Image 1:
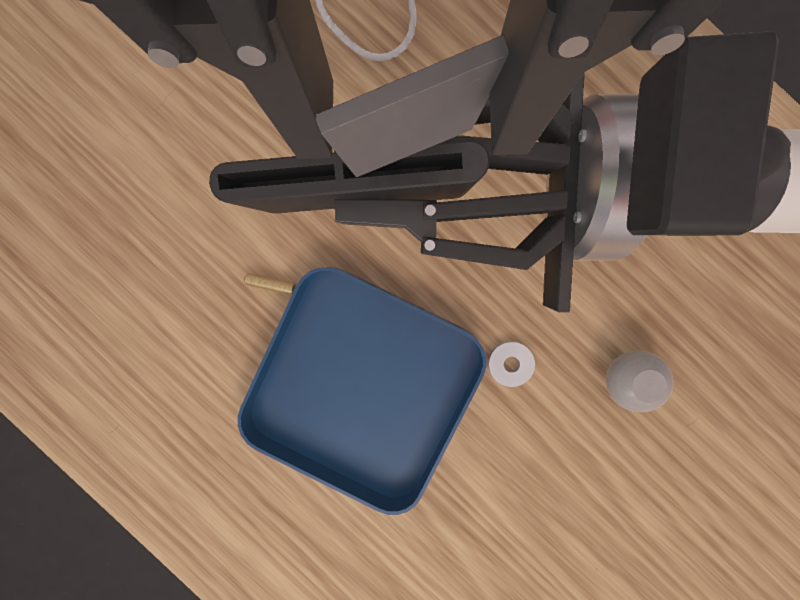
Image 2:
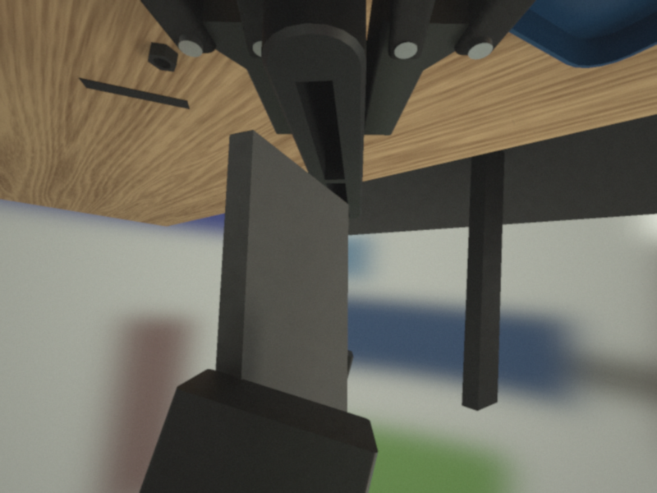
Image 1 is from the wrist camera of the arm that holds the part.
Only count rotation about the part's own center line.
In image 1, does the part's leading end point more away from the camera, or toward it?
away
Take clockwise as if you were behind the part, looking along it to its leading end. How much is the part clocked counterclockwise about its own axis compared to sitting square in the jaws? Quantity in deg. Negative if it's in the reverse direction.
21
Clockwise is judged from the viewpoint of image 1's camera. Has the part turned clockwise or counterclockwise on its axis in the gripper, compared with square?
counterclockwise
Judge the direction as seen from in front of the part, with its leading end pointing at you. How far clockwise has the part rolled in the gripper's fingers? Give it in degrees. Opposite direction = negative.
21
